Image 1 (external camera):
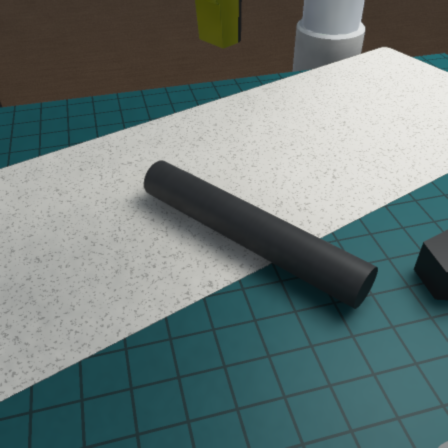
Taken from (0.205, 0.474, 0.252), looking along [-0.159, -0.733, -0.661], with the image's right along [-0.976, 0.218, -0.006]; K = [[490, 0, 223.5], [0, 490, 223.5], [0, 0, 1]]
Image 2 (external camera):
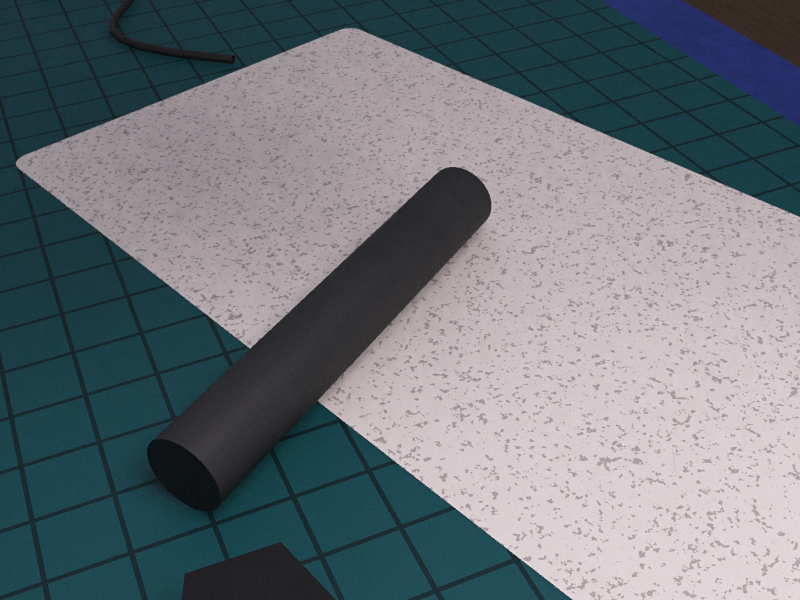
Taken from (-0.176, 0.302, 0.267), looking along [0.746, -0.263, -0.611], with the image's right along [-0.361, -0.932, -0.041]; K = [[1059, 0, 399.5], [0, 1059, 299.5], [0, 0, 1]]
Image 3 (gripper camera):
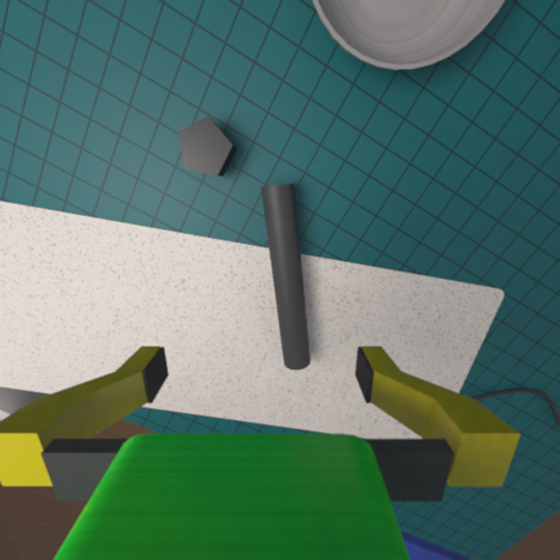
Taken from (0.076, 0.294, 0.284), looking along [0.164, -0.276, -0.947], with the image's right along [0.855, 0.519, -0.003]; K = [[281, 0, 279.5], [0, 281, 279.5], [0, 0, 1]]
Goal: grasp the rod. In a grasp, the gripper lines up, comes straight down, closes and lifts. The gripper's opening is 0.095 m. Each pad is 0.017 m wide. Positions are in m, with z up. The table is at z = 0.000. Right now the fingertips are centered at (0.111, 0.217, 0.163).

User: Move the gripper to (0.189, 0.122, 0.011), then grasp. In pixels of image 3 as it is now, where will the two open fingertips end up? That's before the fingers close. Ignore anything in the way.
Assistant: (246, 372) and (328, 372)

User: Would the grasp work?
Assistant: No.

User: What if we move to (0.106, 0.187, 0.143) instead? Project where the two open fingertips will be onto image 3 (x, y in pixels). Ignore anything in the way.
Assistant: (152, 373) and (311, 373)

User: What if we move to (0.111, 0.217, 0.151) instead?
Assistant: (175, 347) and (350, 347)

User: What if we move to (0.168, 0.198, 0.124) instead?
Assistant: (253, 384) and (392, 384)

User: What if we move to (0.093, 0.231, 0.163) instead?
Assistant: (143, 322) and (342, 322)

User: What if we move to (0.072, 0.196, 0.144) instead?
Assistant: (101, 337) and (268, 337)

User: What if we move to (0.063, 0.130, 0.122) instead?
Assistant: (75, 386) and (211, 386)

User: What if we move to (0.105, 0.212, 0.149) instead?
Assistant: (163, 347) and (336, 347)

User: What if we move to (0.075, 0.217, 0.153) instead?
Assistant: (111, 318) and (294, 317)
